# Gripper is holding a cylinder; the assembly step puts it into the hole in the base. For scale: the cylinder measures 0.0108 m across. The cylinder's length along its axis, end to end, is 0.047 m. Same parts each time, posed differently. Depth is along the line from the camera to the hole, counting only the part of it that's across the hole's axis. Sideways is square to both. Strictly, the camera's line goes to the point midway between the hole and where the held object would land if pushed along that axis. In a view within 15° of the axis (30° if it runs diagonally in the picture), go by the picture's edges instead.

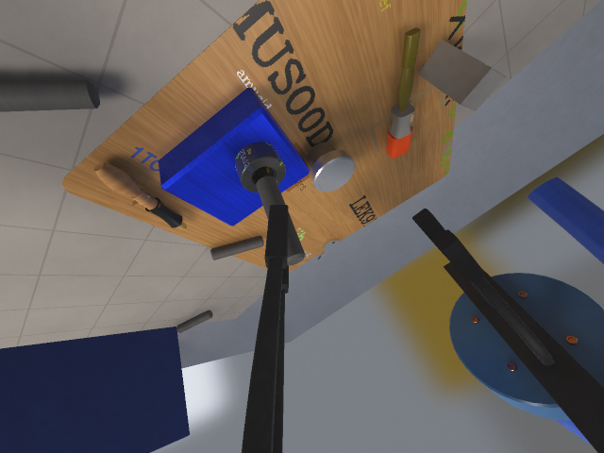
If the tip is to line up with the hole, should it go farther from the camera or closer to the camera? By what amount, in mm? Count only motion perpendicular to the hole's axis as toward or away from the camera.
2 mm closer
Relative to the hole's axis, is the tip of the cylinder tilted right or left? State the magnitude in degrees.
3° right
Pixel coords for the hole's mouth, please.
x=264, y=176
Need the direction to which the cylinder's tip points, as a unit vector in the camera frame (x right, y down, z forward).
[-0.34, -0.84, 0.43]

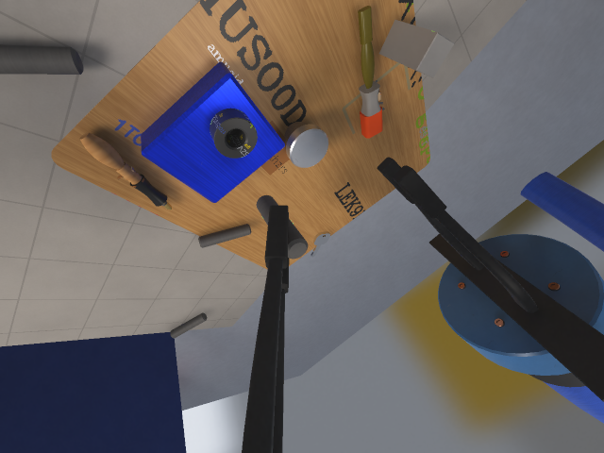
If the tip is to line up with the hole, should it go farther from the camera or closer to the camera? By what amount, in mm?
25 mm closer
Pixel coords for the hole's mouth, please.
x=236, y=139
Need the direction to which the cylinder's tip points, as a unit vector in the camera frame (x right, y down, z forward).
[-0.39, -0.49, 0.78]

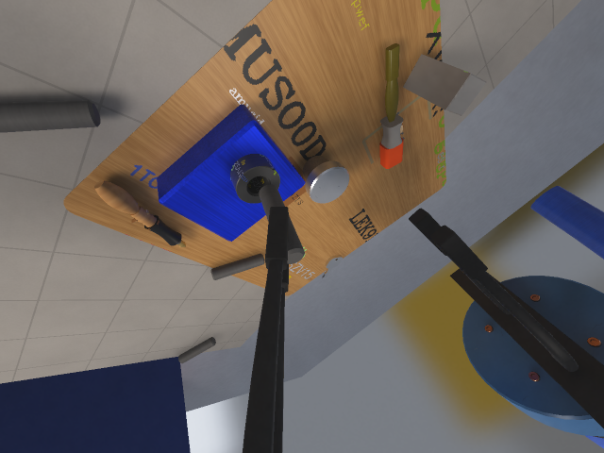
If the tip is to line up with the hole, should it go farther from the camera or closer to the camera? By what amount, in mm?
5 mm closer
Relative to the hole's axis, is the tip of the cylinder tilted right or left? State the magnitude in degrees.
5° right
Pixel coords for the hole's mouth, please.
x=258, y=186
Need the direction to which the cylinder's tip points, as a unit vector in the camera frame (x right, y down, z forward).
[-0.31, -0.70, 0.64]

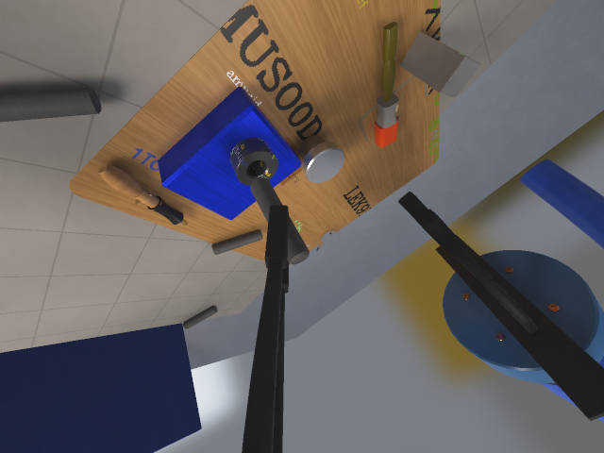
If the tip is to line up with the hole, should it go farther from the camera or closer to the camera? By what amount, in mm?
3 mm farther
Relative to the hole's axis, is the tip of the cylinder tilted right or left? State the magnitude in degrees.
2° left
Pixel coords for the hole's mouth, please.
x=258, y=169
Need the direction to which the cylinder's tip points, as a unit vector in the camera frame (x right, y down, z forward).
[-0.46, -0.79, 0.40]

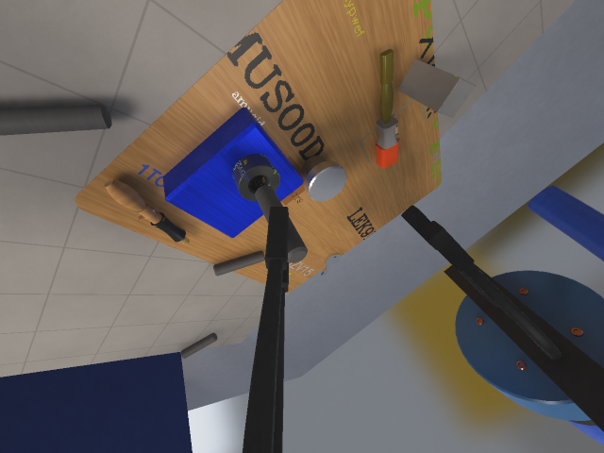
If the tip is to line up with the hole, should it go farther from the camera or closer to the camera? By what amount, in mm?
0 mm
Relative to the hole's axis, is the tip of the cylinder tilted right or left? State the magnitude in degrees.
0°
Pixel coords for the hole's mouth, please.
x=259, y=184
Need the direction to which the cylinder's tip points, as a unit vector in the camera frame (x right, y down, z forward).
[-0.40, -0.68, 0.62]

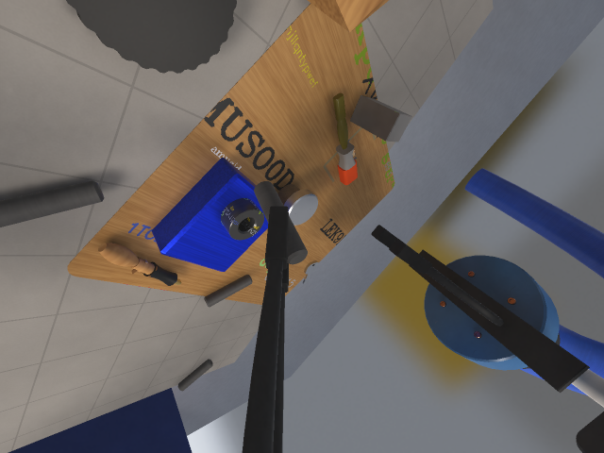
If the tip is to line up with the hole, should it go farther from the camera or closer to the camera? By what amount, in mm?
26 mm farther
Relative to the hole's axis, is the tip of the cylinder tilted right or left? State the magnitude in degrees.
13° right
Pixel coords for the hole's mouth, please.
x=247, y=225
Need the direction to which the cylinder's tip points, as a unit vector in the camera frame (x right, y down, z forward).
[-0.40, -0.75, 0.52]
